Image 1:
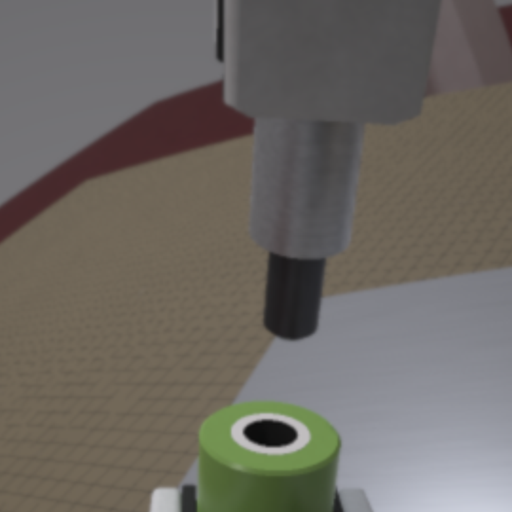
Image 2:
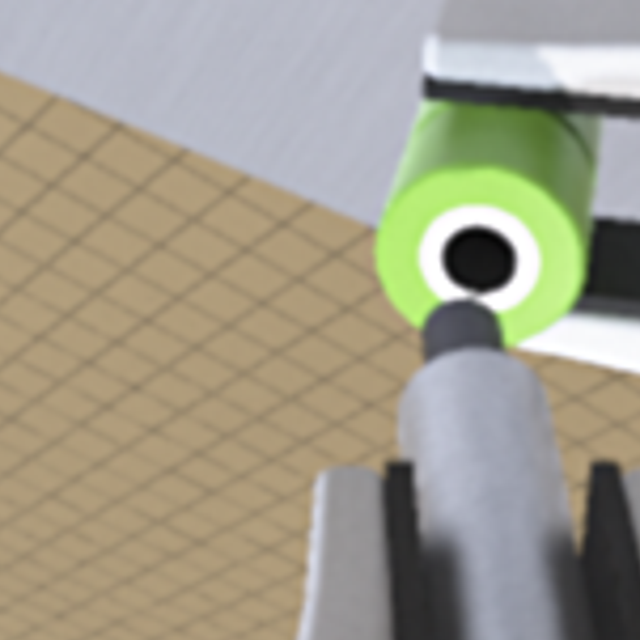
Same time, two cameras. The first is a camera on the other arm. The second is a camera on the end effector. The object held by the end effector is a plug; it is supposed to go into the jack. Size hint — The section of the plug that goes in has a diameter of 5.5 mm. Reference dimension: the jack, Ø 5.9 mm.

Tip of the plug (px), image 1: (289, 329)
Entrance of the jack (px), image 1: (270, 433)
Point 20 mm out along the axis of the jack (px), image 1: (282, 255)
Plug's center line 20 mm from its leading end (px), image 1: (308, 145)
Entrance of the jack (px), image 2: (479, 259)
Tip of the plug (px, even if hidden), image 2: (460, 326)
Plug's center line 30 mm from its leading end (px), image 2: (500, 605)
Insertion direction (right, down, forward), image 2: [0.20, -0.56, 0.80]
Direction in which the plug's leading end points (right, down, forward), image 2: [0.01, -0.57, 0.82]
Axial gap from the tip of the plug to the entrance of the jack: 12 mm
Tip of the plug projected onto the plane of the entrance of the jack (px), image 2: (480, 245)
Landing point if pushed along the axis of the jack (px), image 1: (281, 433)

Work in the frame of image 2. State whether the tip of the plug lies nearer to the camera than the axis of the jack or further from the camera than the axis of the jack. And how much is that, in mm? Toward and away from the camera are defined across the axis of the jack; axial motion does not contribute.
Nearer, 1 mm
